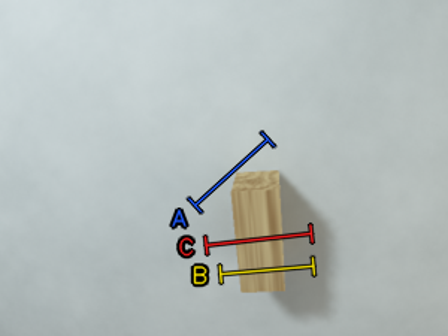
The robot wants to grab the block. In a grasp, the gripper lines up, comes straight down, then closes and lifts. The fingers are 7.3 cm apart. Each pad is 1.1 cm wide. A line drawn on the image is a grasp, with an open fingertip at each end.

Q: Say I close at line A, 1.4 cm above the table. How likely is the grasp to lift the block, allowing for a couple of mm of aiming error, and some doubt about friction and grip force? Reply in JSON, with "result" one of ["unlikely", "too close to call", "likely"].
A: {"result": "unlikely"}
